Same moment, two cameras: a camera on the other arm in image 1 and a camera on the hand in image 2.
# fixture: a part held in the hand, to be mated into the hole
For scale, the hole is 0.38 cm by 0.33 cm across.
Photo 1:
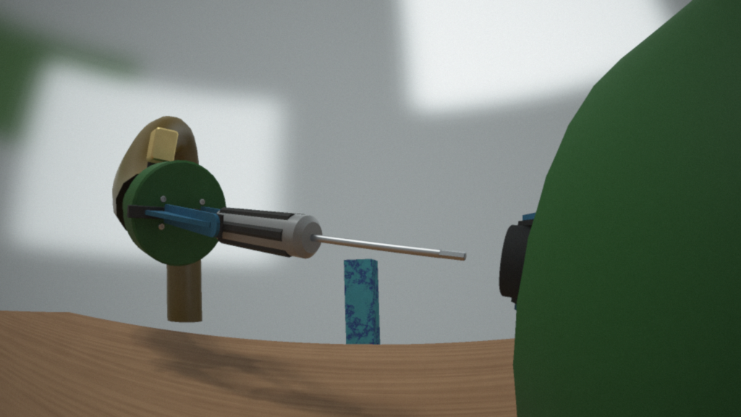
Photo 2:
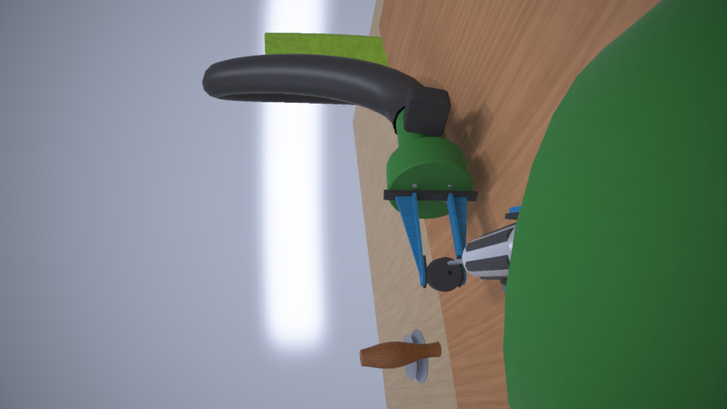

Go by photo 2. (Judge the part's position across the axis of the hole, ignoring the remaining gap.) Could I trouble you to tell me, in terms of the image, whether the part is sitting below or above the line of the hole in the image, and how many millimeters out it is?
Above, 7.0 mm
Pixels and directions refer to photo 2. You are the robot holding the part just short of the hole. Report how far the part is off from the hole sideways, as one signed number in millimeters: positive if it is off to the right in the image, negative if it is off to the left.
-3.7 mm
